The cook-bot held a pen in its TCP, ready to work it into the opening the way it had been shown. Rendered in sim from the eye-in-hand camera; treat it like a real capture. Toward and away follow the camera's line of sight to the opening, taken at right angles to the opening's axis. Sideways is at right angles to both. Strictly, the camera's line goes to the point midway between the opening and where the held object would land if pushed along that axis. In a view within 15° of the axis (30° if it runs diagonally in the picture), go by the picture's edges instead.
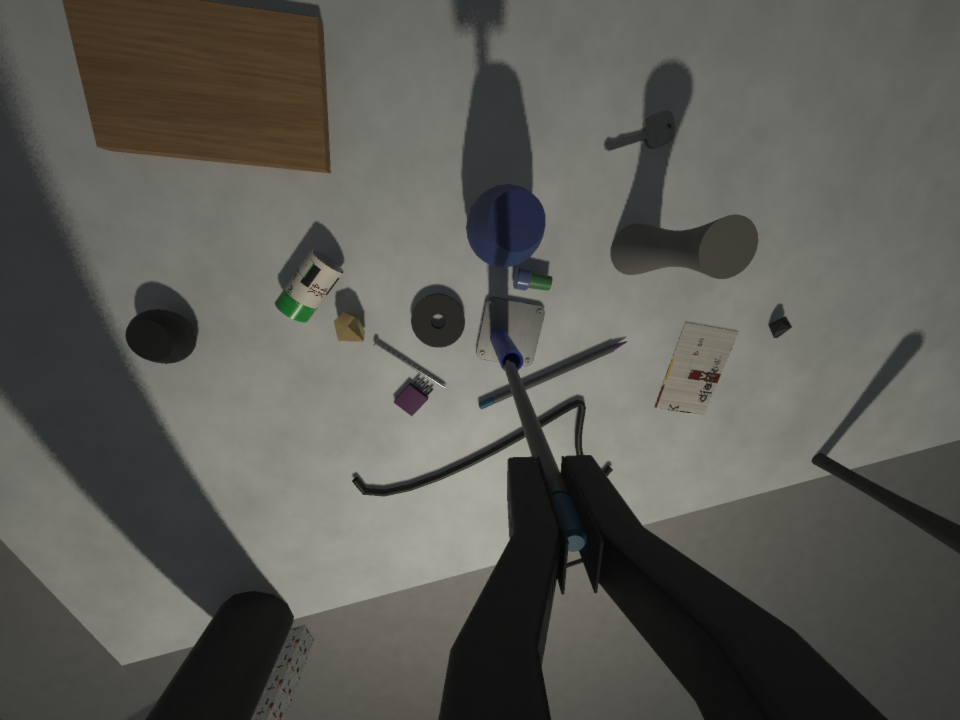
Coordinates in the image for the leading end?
(507, 360)

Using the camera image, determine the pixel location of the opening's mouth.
(511, 361)

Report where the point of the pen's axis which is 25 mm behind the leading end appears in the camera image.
(512, 372)

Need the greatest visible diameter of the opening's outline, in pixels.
18 px

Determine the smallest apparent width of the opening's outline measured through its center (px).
16 px

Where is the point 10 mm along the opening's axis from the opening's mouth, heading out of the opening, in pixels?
(514, 366)

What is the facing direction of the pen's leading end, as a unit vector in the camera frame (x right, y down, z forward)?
[-0.03, -0.31, 0.95]

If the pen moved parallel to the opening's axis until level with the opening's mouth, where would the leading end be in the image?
(506, 358)

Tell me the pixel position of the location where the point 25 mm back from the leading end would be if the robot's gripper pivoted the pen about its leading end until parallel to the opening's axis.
(513, 372)

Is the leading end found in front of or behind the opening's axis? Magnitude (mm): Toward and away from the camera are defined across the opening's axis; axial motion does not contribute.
in front, 3.5 mm

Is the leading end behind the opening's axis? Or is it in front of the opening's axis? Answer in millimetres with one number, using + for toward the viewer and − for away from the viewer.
3.5

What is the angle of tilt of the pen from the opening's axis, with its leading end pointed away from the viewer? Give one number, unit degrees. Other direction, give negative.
1

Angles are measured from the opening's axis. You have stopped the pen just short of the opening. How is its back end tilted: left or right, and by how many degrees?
Left, 2°

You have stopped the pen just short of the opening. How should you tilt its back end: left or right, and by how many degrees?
Right, 2°
